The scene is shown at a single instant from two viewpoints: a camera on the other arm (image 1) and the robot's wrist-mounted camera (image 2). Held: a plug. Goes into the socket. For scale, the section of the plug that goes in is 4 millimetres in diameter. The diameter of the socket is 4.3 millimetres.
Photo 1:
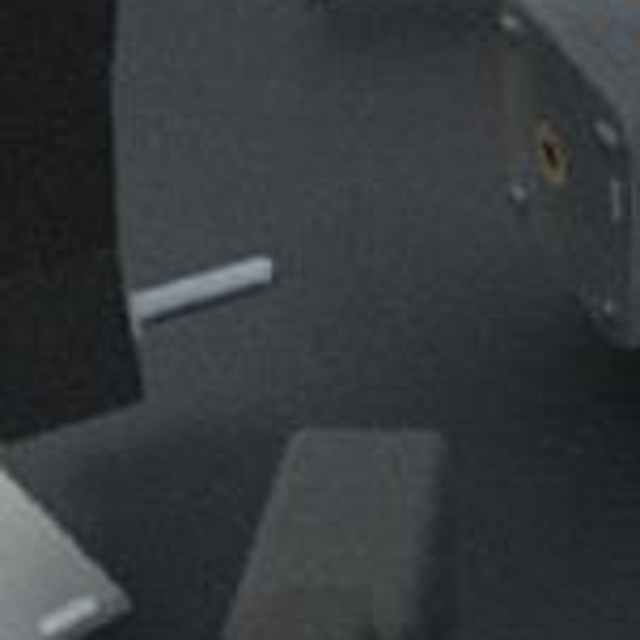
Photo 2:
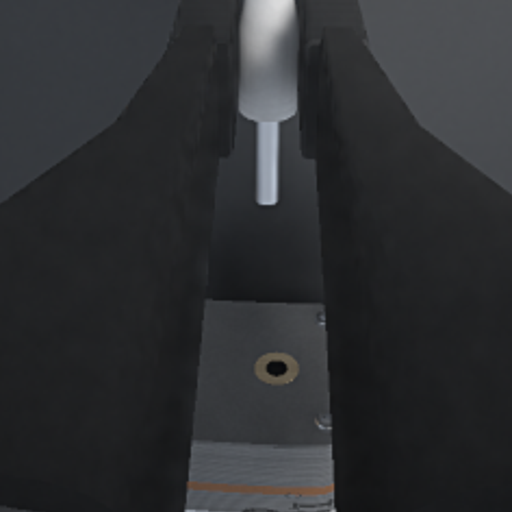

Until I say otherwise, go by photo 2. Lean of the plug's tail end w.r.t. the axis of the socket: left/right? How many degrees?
0 degrees
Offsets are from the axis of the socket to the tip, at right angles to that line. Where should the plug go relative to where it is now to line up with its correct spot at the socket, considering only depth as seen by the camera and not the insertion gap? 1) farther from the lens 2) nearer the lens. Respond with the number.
2
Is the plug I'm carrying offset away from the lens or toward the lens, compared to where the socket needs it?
It's offset away from the lens.
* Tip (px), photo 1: (271, 271)
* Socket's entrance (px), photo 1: (550, 155)
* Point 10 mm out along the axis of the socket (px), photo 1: (479, 176)
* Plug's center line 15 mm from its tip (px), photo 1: (154, 306)
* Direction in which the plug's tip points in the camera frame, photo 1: [0.91, -0.28, 0.31]
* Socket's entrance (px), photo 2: (276, 368)
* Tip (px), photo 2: (266, 200)
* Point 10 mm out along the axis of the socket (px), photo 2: (277, 334)
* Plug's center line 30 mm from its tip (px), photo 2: (268, 36)
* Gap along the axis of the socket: 39 mm
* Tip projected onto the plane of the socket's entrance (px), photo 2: (263, 356)
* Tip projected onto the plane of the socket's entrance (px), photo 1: (560, 184)
